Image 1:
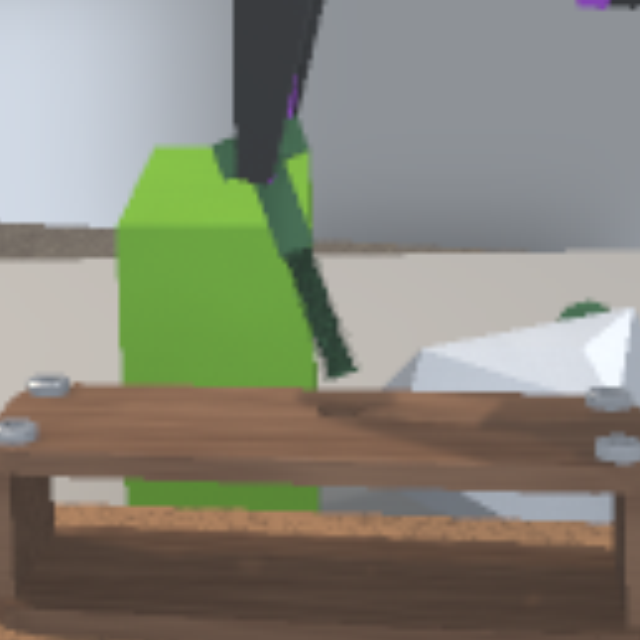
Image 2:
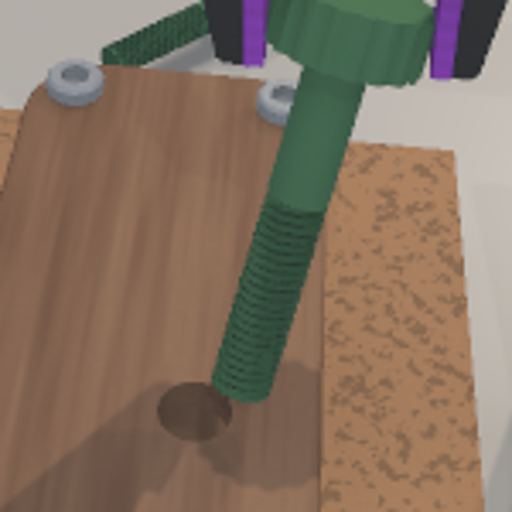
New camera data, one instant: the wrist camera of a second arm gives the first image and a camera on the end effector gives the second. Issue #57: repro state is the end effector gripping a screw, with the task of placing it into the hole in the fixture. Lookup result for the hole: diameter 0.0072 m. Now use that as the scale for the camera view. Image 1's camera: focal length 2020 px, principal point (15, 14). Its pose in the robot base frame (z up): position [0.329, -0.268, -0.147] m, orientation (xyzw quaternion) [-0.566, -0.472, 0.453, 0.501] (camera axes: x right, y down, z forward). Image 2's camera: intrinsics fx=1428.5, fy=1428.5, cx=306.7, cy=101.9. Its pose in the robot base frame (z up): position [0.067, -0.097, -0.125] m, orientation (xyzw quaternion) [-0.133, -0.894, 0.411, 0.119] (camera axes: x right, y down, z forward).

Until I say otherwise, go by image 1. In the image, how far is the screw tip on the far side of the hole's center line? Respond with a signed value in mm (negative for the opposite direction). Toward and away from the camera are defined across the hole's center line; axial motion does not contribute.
4.1
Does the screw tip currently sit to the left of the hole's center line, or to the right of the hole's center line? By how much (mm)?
0.4 mm right
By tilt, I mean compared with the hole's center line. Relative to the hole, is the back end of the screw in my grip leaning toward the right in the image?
No
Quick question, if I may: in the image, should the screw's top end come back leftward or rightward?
It should come back 19° rightward.
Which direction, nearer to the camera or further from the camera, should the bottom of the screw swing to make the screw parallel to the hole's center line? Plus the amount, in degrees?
12° further
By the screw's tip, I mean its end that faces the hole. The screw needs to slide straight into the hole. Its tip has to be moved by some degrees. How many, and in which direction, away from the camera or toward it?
12 degrees, away from the camera.
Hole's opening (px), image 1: (340, 410)
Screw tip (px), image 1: (342, 375)
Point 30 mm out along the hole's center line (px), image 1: (335, 217)
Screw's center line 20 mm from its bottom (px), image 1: (297, 252)
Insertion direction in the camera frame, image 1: [0.04, 1.00, 0.09]
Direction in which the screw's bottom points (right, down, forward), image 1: [0.32, 0.93, -0.16]
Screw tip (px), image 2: (240, 386)
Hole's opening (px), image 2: (194, 411)
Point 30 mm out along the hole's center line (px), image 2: (214, 184)
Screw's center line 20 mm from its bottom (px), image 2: (297, 199)
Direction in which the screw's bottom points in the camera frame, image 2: [-0.27, 0.91, 0.33]
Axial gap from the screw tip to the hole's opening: 4.4 mm
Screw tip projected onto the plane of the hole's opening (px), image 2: (237, 415)
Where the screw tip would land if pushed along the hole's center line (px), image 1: (342, 403)
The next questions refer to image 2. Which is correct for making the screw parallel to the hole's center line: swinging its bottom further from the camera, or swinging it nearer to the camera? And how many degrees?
20° further
